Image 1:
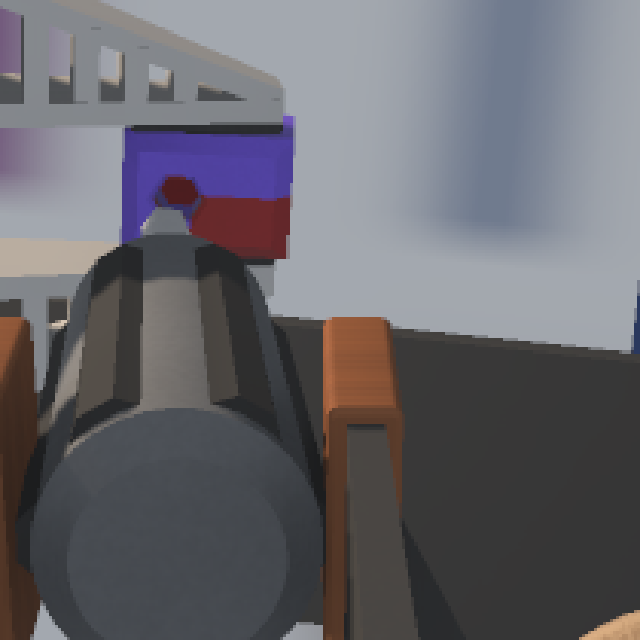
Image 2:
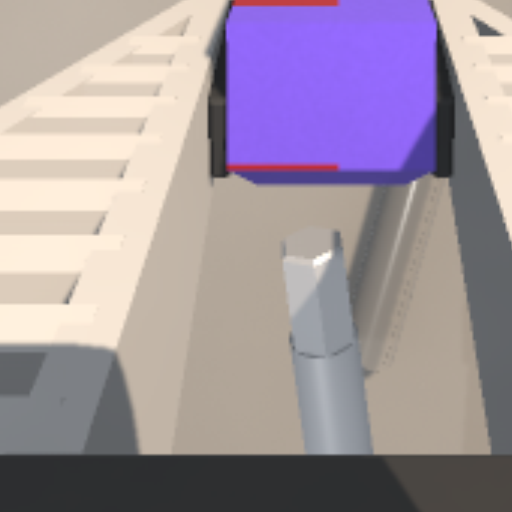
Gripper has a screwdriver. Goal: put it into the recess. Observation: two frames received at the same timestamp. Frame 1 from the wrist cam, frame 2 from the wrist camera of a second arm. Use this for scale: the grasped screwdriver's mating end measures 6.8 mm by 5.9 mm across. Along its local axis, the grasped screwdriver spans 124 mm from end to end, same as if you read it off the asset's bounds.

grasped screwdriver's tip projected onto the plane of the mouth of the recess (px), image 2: (311, 162)
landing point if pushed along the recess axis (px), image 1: (169, 211)

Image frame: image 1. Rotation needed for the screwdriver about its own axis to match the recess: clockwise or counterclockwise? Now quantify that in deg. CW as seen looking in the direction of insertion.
5° counterclockwise
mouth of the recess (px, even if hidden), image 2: (327, 157)
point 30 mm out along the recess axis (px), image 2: (328, 445)
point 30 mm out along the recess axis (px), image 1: (163, 270)
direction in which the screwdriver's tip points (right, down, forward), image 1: [-0.08, -0.27, 0.96]
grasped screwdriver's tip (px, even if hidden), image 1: (166, 228)
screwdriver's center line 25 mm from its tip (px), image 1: (167, 268)

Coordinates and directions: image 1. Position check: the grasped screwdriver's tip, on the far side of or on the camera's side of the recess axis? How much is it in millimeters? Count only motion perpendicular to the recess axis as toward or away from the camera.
1.8 mm to the far side

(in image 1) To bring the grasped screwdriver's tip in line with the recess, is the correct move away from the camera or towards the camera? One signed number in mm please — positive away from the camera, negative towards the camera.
-1.8
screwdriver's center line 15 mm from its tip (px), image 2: (329, 379)

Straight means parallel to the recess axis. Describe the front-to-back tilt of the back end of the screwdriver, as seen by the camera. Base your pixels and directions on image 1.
Leaning toward the camera

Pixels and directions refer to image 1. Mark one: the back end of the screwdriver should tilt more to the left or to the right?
left
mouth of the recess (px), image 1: (177, 201)
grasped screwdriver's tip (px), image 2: (311, 242)
